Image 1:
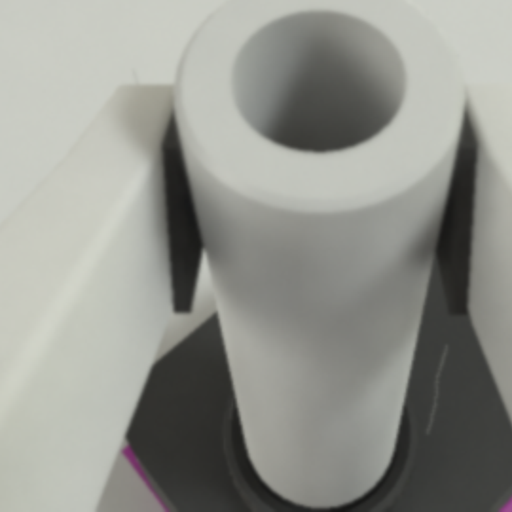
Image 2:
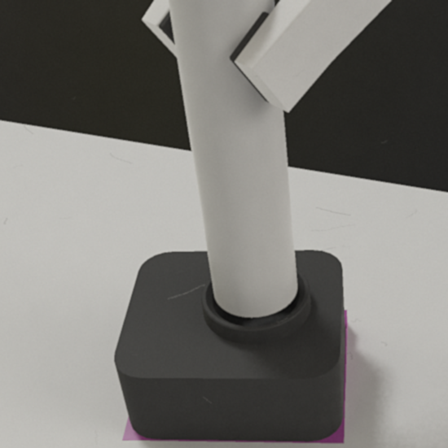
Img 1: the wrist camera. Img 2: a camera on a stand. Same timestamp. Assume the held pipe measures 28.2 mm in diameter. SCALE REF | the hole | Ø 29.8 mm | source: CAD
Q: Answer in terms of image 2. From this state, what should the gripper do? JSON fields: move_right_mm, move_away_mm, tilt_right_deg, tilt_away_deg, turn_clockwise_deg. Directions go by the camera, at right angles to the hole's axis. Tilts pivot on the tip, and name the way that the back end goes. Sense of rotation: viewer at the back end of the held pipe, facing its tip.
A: {"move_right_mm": -0.3, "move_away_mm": -0.1, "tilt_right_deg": 0, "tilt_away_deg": 0, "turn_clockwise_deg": 0}

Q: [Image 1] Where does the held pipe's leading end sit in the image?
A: (319, 426)

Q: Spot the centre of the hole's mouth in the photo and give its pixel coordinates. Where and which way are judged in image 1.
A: (320, 427)

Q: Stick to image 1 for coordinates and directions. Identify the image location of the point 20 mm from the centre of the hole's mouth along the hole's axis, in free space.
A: (320, 392)

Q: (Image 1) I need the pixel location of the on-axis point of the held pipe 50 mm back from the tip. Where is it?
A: (319, 324)

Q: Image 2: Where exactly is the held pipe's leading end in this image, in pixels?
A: (255, 288)

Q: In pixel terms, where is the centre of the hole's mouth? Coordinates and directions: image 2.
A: (255, 291)

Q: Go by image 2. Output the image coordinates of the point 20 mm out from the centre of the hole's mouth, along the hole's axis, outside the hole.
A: (249, 245)

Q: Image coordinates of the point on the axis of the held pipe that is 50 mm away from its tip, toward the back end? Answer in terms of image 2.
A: (241, 165)

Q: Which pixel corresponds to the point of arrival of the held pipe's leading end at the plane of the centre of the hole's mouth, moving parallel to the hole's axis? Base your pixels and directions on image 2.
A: (255, 291)

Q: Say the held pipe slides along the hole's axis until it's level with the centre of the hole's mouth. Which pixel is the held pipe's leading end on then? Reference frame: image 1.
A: (319, 428)
